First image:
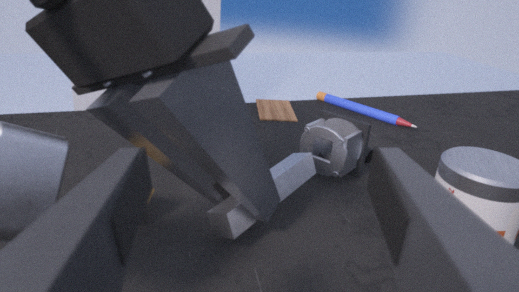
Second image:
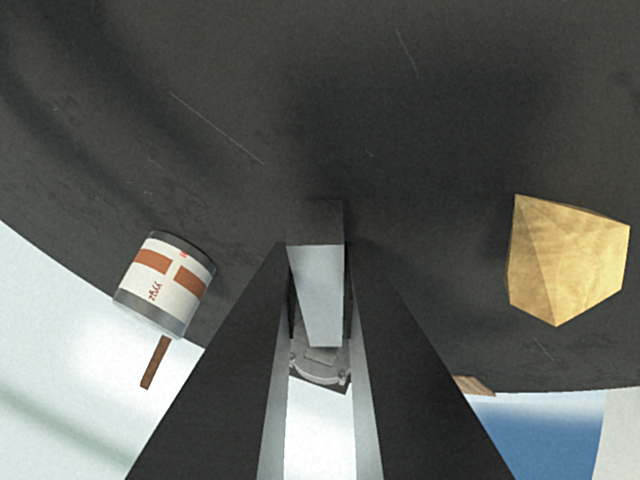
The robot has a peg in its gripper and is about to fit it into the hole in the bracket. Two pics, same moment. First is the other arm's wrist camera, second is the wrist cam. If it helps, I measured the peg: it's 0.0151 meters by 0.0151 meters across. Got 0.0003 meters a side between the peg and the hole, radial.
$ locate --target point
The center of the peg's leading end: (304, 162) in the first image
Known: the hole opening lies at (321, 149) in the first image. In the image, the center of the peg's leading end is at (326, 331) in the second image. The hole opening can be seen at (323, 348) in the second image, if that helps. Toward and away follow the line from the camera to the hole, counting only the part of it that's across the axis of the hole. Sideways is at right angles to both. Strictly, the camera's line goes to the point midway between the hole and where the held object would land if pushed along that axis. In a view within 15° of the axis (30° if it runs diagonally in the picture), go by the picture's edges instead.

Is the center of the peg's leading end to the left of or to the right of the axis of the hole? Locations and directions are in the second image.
Right
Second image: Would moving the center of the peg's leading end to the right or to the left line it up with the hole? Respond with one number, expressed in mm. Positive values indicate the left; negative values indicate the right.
1.6
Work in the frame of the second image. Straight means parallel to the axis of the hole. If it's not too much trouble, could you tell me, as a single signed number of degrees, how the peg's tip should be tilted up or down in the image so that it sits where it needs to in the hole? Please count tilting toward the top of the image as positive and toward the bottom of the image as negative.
+5°
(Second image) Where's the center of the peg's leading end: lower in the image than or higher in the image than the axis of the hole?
Higher
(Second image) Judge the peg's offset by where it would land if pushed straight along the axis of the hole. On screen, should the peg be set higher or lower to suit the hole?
lower
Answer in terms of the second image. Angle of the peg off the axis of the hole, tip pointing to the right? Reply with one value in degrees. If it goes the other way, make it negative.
2
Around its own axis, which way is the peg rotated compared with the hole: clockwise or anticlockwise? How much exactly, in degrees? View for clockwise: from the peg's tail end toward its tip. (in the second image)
20° anticlockwise
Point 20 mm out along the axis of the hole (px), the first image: (306, 157)
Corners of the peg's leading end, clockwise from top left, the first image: (293, 153), (311, 152), (316, 172), (298, 172)
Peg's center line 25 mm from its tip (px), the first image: (285, 177)
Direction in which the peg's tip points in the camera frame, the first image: [0.59, -0.35, 0.73]
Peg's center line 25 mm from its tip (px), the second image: (324, 312)
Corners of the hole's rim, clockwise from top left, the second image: (314, 330), (341, 339), (331, 366), (304, 356)
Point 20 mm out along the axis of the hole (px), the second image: (322, 339)
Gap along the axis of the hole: 21.1 mm
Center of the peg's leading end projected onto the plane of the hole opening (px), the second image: (326, 341)
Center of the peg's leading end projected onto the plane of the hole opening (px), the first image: (320, 154)
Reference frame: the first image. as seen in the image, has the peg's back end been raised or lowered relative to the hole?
it's been lowered.
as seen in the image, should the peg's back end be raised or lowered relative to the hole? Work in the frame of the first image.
it should be raised.
